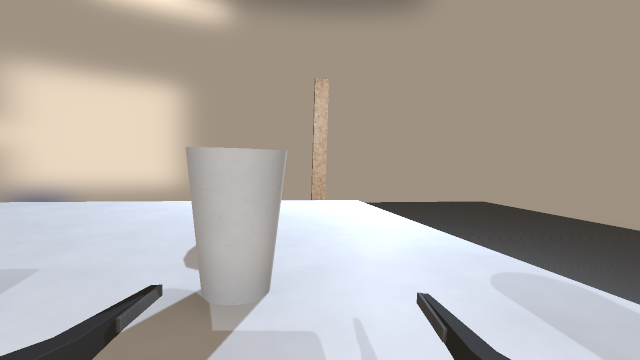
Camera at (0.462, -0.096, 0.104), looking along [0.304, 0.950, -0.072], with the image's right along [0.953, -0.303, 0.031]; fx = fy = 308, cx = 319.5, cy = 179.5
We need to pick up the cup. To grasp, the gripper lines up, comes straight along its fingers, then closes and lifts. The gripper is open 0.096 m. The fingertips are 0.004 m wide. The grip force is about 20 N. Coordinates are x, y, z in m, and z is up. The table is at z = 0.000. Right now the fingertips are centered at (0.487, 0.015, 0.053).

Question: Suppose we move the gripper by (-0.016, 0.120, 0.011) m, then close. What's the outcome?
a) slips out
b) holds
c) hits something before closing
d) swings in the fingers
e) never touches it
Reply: b

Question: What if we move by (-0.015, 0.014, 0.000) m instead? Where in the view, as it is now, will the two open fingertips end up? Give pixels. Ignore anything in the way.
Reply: (127, 278) and (362, 285)

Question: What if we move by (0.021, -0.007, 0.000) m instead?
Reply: (220, 292) and (475, 300)

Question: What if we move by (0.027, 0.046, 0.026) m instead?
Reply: (233, 202) and (411, 208)

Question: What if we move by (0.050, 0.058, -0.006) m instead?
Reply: (271, 251) and (429, 256)

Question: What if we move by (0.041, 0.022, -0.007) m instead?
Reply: (264, 275) and (460, 281)

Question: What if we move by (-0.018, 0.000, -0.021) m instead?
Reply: (108, 351) and (370, 359)

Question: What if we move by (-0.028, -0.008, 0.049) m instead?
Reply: (60, 158) and (364, 168)
